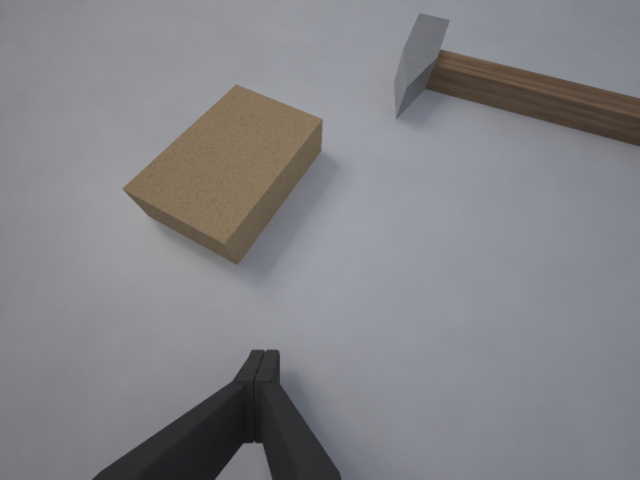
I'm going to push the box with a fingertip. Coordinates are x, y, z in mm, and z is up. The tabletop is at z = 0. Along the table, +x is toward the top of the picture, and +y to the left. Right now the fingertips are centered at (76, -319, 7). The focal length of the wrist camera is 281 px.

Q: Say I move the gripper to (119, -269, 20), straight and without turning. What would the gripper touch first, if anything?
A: Nothing
